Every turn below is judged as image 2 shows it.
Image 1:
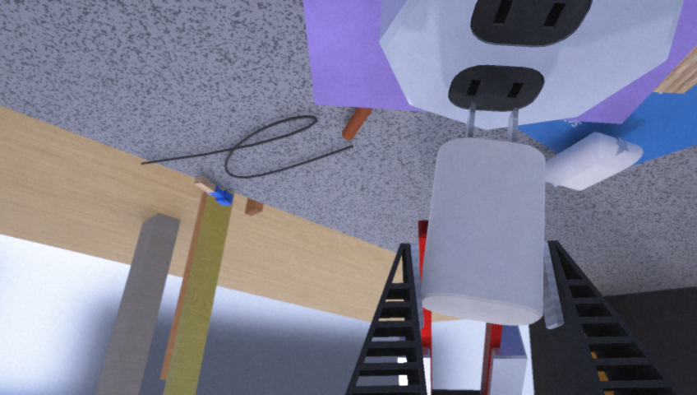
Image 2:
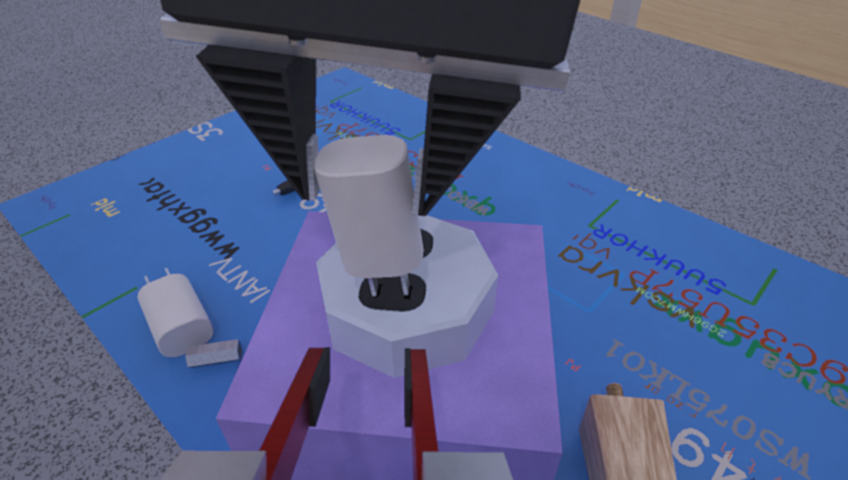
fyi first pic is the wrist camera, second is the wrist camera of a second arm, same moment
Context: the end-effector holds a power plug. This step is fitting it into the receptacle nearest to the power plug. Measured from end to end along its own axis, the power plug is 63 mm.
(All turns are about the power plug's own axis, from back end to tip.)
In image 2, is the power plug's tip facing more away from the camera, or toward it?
Away

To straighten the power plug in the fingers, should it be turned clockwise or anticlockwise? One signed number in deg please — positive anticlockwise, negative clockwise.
-3
